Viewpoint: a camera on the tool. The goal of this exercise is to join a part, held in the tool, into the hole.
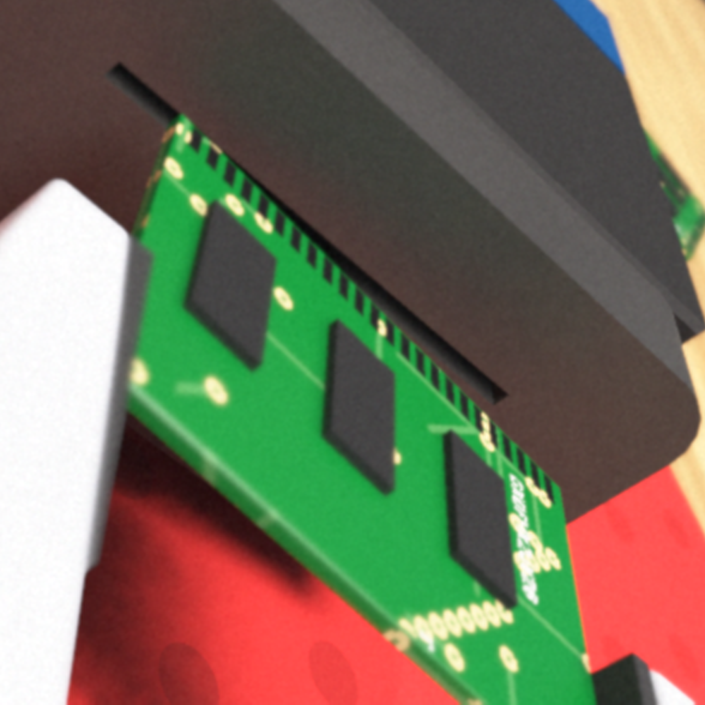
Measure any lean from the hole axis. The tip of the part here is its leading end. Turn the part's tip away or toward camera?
toward
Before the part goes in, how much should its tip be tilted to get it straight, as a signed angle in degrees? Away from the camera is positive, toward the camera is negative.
-7.8°
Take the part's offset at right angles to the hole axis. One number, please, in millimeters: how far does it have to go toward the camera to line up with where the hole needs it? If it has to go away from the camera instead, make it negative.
+3.1 mm
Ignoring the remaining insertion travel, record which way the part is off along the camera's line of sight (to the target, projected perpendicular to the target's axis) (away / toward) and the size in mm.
Away, 3.1 mm
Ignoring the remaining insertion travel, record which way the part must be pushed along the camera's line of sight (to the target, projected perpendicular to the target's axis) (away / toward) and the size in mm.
Toward, 3.1 mm
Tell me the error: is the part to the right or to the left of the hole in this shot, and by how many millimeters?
To the right, 4.7 millimeters
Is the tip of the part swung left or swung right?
It's swung right.
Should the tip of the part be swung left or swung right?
It should be swung left.
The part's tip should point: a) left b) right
a
